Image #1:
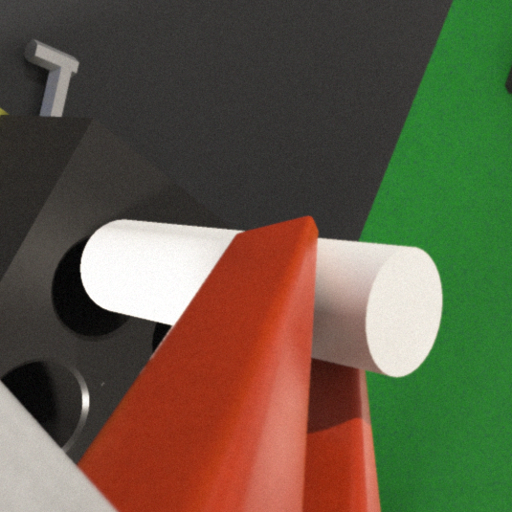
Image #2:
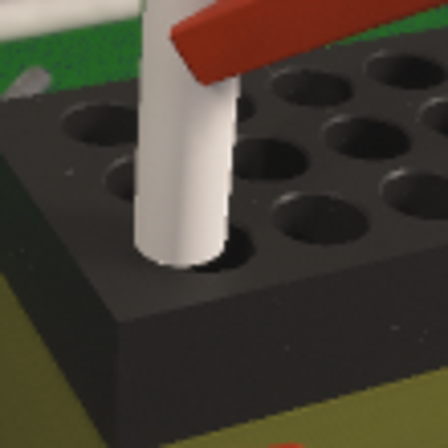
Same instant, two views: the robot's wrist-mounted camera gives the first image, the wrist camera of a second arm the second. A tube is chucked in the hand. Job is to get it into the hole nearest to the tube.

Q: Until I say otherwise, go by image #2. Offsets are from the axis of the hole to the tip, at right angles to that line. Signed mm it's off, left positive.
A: 4.8 mm

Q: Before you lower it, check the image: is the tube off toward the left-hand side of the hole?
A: Yes

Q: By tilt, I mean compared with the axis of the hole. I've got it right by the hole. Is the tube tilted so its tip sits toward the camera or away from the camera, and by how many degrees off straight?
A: Tip away from the camera, 4°

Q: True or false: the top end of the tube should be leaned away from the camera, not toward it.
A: True

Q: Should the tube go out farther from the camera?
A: Yes

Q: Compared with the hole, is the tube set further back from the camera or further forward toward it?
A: Further forward
